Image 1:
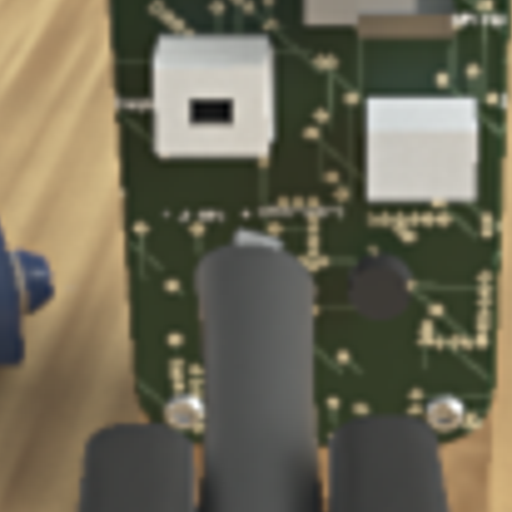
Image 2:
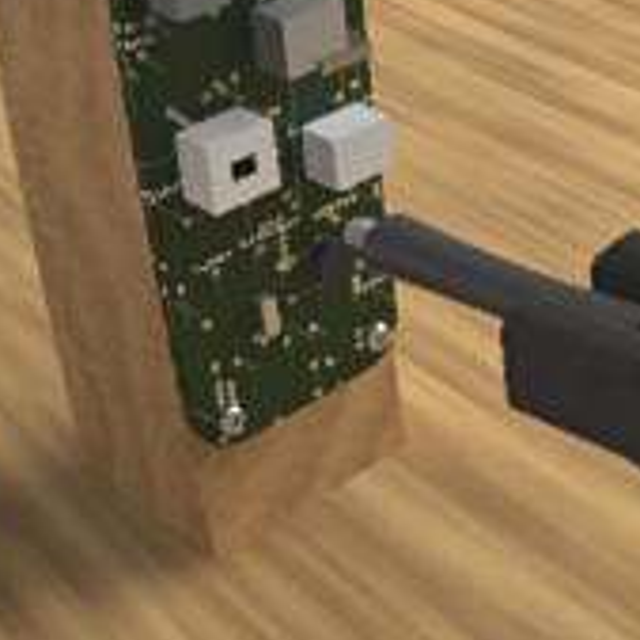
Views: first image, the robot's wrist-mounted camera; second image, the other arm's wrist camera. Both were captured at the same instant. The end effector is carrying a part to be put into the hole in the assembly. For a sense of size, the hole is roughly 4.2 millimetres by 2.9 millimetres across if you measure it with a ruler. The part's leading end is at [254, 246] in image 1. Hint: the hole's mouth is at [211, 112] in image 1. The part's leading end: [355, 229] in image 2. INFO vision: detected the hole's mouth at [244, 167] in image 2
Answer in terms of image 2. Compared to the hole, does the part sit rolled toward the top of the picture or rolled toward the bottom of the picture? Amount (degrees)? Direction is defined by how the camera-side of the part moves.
Can't tell exactly from this view: probably between 33° up and 3° up. A closer look or another angle would help.

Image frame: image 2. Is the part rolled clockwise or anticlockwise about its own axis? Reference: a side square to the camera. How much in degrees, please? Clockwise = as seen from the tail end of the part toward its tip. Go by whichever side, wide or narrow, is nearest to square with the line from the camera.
Unclear from this view: probably between 12° clockwise and 27° anticlockwise. I'd look again from closer, or from another side.

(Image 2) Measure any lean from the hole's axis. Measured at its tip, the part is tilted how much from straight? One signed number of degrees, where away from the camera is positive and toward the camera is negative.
-3°

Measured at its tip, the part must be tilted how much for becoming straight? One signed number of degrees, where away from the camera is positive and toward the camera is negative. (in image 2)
+3°

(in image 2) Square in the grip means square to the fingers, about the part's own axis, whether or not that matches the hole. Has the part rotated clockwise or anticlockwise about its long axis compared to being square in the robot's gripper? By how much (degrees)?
Can't tell exactly from this view: somewhere between 34° clockwise and 5° clockwise. I'd look again from closer, or from another side.

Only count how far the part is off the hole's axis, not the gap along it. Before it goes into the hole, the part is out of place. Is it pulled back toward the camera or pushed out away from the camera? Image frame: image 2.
Pushed out

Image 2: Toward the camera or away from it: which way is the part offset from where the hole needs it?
Away

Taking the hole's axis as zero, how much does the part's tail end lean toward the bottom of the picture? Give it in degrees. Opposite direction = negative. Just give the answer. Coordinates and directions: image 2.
-2
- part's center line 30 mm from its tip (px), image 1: [260, 439]
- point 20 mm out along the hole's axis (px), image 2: [338, 213]
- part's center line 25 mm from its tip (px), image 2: [499, 287]
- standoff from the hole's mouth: 17 mm
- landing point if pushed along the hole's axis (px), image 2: [278, 191]
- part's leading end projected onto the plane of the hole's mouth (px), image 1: [262, 161]

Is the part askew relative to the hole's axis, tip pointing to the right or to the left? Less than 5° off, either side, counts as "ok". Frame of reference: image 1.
ok

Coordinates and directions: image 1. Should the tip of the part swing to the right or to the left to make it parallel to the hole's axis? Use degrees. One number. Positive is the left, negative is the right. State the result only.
-4
